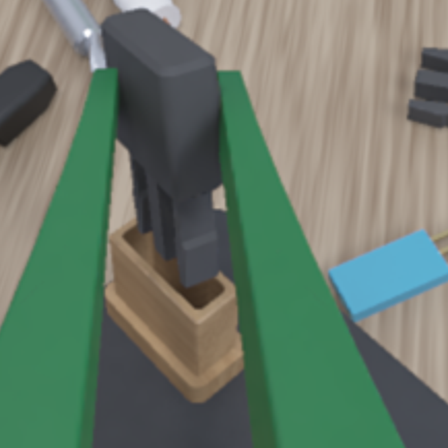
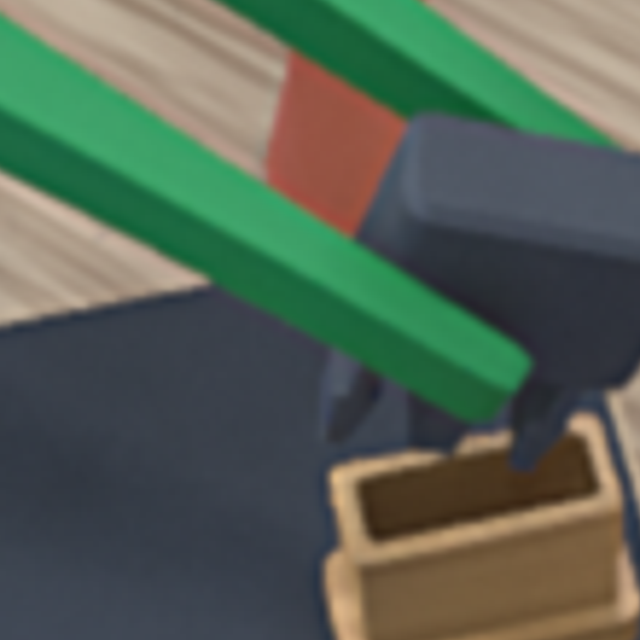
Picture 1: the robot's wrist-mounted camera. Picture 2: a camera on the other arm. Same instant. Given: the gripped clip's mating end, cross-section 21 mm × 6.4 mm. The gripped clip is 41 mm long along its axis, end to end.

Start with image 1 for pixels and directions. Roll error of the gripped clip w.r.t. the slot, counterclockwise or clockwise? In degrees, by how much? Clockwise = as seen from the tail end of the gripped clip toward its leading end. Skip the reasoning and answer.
14° clockwise
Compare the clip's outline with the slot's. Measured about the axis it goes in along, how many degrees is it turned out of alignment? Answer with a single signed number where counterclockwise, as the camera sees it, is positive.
-14 degrees
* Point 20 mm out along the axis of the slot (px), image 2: (472, 368)
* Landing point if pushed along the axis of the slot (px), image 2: (432, 476)
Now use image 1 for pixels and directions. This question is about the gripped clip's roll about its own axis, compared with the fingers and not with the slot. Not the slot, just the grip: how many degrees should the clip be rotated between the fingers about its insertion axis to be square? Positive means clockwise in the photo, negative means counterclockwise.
26°
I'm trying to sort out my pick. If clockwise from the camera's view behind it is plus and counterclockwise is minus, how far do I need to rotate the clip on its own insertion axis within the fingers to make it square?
26°
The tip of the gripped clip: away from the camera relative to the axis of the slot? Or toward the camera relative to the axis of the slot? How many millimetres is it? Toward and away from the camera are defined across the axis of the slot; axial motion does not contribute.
4 mm toward
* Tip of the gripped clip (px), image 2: (428, 423)
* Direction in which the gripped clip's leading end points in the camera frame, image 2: [-0.35, 0.34, 0.87]
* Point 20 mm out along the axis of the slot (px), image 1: (170, 193)
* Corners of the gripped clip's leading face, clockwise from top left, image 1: (137, 229), (169, 217), (219, 274), (185, 288)
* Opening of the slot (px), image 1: (172, 261)
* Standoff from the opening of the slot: 9 mm
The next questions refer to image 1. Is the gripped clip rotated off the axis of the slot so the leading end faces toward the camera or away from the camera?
Toward
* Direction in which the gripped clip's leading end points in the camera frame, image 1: [0.10, 0.89, 0.45]
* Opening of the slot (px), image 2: (477, 486)
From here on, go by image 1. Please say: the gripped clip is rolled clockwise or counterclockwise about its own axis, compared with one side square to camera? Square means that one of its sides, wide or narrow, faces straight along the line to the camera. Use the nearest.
Counterclockwise
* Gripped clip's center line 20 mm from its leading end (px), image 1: (166, 152)
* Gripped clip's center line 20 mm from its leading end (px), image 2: (491, 317)
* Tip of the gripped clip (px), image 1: (176, 250)
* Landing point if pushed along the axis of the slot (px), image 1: (177, 281)
